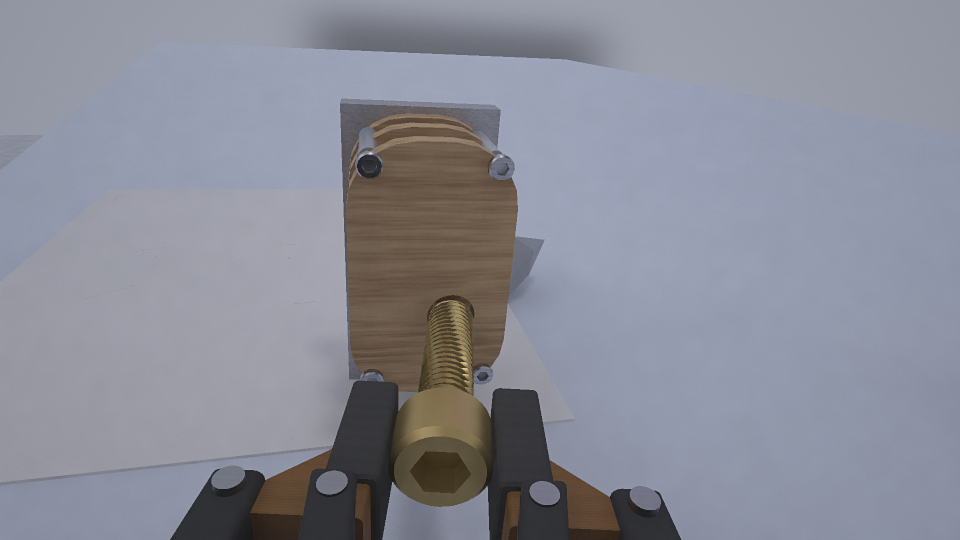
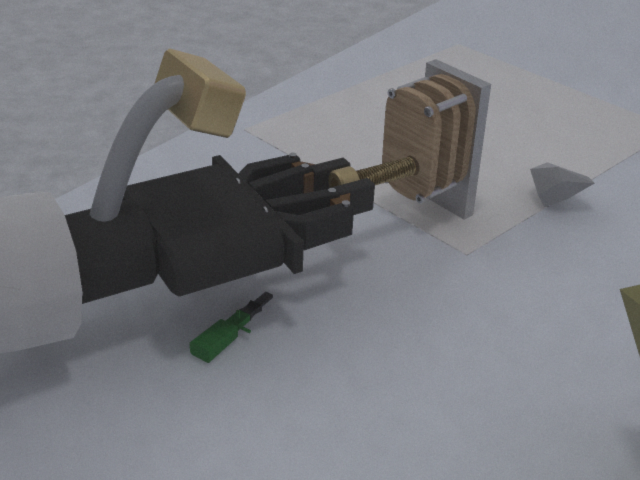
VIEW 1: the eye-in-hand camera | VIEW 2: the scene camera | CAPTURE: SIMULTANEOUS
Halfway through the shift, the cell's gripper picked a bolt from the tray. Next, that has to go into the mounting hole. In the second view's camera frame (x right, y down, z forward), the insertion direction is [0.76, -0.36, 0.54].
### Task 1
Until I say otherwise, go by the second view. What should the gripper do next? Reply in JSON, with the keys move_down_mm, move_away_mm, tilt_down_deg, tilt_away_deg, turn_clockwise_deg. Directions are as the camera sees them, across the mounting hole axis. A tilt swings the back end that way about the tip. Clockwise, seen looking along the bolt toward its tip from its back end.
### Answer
{"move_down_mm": 0.0, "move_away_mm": -0.1, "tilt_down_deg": 7, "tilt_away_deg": -7, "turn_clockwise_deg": 0}
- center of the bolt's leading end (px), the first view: x=451, y=318
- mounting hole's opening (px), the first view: x=450, y=316
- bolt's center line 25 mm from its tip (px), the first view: x=447, y=374
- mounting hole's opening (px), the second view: x=412, y=165
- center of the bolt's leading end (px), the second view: x=410, y=166
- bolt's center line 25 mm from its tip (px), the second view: x=376, y=175
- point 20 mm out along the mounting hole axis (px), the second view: x=388, y=175
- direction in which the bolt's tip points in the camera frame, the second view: [0.87, -0.26, 0.43]
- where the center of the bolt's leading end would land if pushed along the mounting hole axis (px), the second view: x=412, y=165
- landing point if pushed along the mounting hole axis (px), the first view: x=450, y=316
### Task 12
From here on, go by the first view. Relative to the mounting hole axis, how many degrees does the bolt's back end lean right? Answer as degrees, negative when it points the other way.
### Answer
-10
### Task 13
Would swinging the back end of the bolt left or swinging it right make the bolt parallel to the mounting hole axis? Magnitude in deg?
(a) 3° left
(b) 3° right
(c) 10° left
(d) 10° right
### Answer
d
